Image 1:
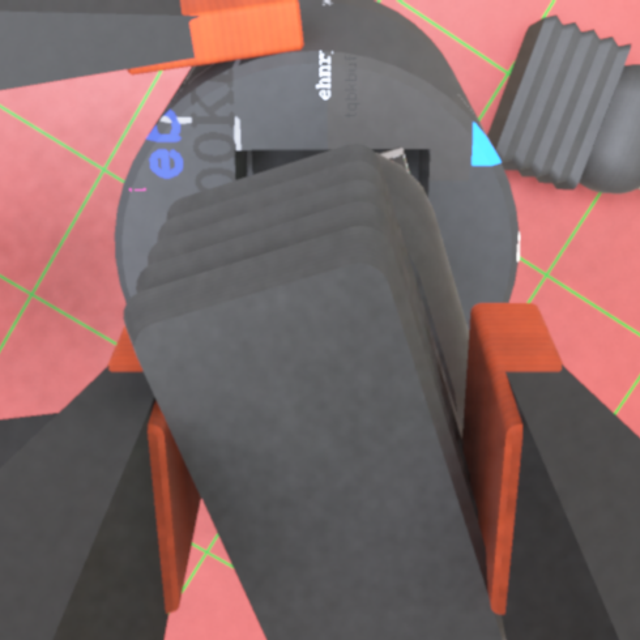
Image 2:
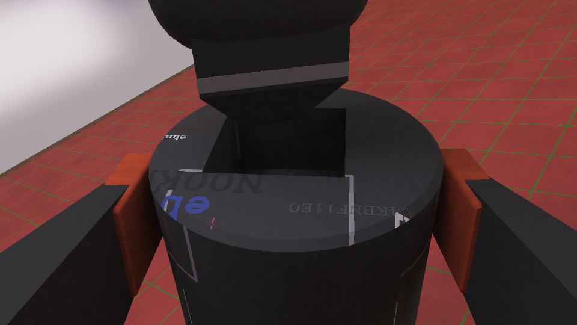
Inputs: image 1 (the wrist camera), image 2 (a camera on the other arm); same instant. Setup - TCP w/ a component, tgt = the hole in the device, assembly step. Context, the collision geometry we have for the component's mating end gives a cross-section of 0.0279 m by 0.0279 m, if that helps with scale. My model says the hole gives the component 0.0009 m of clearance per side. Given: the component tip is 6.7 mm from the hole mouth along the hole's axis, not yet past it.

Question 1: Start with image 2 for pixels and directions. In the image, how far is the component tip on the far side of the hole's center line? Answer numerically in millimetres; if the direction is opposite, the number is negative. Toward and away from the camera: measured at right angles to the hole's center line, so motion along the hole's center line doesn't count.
+0.6
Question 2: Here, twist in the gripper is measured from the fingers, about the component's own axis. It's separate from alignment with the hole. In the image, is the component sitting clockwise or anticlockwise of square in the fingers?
anticlockwise
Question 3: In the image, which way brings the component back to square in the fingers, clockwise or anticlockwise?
clockwise
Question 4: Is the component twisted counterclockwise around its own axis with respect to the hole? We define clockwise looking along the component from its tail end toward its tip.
yes
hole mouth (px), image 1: (332, 242)
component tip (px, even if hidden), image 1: (333, 240)
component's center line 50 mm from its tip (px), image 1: (332, 406)
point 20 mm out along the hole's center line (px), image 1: (332, 292)
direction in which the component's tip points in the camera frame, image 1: [0.02, -0.46, 0.89]
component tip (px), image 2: (267, 111)
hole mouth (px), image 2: (280, 137)
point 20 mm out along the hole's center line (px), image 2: (276, 54)
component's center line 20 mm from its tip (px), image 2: (261, 21)
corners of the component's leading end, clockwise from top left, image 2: (238, 103), (287, 96), (298, 120), (244, 127)
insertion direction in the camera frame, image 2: [0.04, 0.82, 0.56]
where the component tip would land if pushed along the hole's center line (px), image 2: (269, 136)
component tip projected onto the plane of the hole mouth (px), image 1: (333, 225)
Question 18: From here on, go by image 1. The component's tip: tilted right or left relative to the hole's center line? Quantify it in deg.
0°
